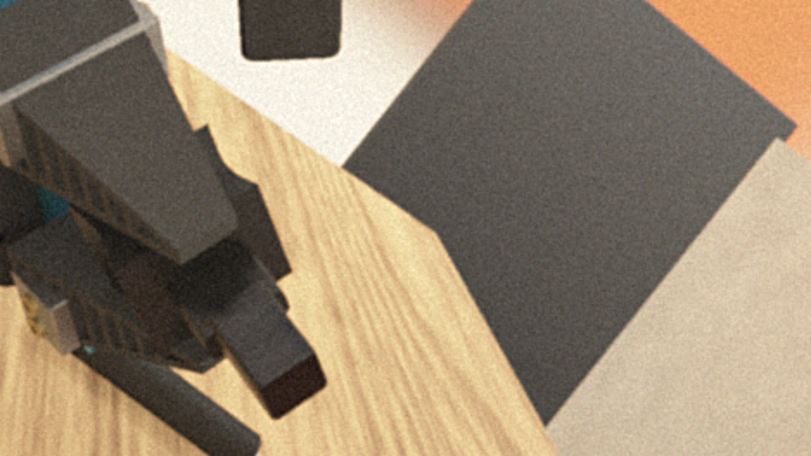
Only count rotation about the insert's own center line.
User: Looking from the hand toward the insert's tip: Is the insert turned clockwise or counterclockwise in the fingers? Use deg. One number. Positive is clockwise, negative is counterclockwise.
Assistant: 9
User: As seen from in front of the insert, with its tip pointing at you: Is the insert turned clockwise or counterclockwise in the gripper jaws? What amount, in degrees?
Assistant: 9° counterclockwise
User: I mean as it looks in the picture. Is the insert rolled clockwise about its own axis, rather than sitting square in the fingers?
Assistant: No
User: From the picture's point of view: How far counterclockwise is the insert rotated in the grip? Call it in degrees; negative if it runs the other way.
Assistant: 9
